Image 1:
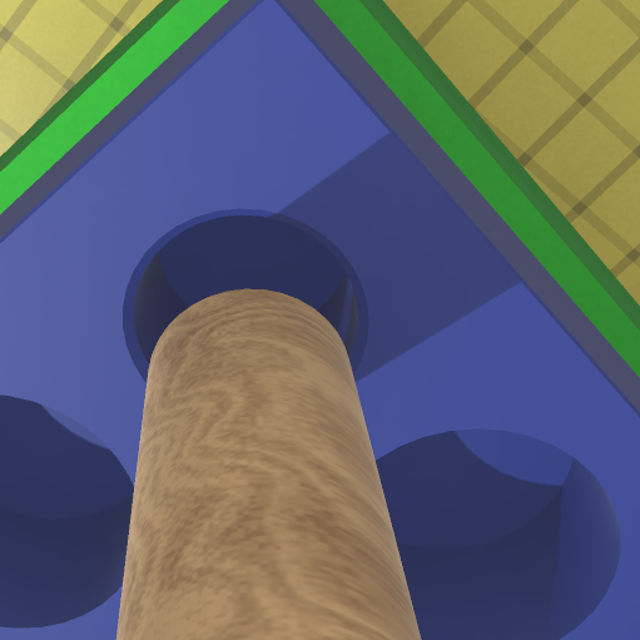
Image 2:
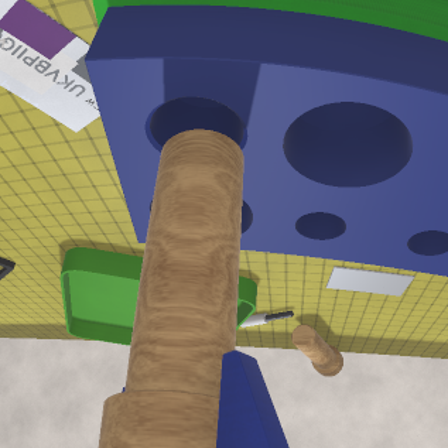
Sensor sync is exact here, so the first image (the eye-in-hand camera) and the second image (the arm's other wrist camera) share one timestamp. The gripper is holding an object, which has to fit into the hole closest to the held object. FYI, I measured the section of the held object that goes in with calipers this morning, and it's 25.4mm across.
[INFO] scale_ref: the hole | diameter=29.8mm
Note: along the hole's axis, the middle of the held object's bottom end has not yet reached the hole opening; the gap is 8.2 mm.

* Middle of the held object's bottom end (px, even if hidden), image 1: (249, 376)
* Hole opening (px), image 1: (244, 324)
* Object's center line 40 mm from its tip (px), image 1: (262, 577)
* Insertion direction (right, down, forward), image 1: [0.08, -0.42, 0.90]
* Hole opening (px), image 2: (196, 133)
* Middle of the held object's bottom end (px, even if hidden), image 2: (202, 155)
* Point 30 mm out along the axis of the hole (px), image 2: (183, 208)
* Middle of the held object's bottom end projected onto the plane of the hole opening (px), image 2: (205, 136)
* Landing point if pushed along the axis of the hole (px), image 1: (251, 346)
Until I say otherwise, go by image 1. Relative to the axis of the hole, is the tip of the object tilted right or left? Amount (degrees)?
Left, 4.2°
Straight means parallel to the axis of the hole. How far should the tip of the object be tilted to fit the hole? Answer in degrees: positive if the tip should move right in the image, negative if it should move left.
+4.2°
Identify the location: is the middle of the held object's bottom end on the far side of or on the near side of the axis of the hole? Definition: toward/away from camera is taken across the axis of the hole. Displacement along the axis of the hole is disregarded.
Far side
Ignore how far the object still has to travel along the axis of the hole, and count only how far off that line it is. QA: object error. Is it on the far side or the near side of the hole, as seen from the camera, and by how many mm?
Far side, 3.0 mm
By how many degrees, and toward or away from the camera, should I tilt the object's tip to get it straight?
1.7 degrees, toward the camera.
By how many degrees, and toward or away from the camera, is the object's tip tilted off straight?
1.7 degrees, away from the camera.
